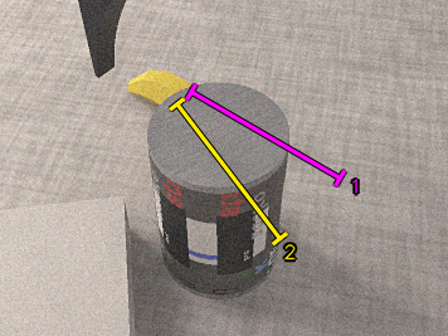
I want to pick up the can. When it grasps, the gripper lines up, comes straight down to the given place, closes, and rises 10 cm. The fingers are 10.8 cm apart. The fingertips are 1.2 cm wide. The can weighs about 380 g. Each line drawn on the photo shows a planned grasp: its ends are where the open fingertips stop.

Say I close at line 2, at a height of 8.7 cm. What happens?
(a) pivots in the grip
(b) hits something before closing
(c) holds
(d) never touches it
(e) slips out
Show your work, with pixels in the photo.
Open fingertips: [177, 104] and [279, 238]
Way in: clear.
The fingers overlap it by 2.3 cm from their tips.
Width at the pads: 7.4 cm
Once gripped, the pads press on it head-on.
Weight: about 380 g
Center of mass: [218, 194], 0.1 cm horizontally from the middle of where it's gripped
The pads can hold that.
Answer: c
